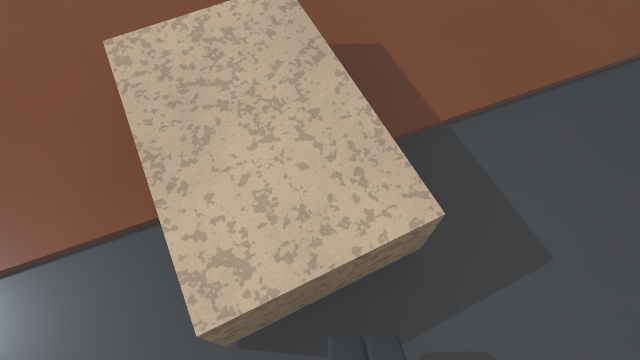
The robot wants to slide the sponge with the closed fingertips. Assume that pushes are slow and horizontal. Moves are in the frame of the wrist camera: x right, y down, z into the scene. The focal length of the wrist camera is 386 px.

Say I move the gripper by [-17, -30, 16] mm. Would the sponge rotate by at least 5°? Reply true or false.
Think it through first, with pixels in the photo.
The push goes from [363, 352] to [298, 221].
In the photo, it goes mostly up.
The center of mass is at [258, 142].
The push's line passes through the center of mass.
Pushing up, through the center of mass, slides it with almost no turn.
Answer: false

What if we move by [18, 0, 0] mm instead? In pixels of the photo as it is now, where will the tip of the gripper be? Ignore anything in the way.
[437, 352]
